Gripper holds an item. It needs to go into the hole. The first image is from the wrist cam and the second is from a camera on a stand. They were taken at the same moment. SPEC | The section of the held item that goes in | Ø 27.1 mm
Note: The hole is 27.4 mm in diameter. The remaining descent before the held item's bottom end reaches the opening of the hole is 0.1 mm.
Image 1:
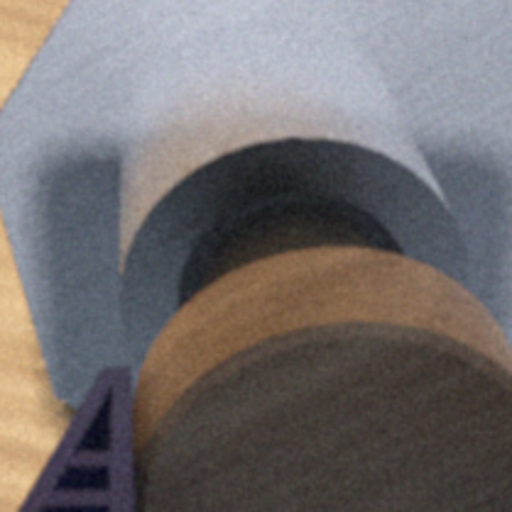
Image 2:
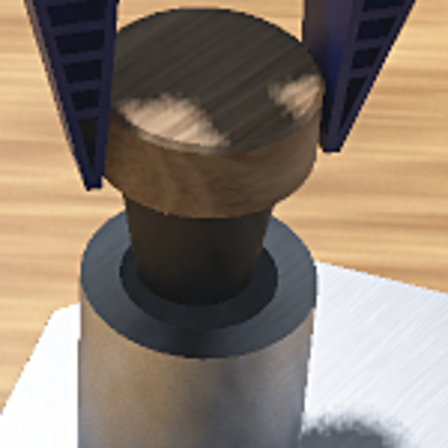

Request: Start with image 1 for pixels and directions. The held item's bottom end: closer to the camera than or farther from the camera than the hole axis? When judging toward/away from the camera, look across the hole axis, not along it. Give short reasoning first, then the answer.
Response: Image 1: tip at [292, 282], hole at [293, 297]
Image 2: tip at [194, 264], hole at [198, 273]
Let g be the gap along the axis, d the offset away from image 1's camera, and s the offset to the right in image 1
s ≈ 0.3 mm
In image 1 it looks -1.8 mm out along the axis: 0.5 g + 0.87 d = -1.8
In image 2 it looks 1.5 mm out along the axis: 0.73 g - 0.57 d + 0.38 s = 1.5
Solving: g = 0.2 mm, d = -2.2 mm
=> closer
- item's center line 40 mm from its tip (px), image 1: [342, 493]
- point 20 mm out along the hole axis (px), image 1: [315, 390]
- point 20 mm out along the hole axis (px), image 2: [204, 186]
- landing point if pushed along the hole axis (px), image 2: [194, 265]
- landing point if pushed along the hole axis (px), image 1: [292, 281]
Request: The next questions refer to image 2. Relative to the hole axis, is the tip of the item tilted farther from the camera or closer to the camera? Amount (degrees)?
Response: 0°
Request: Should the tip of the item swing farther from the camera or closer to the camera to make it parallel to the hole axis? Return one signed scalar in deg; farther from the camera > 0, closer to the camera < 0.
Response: 0
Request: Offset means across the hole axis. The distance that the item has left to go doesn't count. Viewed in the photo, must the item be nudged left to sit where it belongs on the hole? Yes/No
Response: No
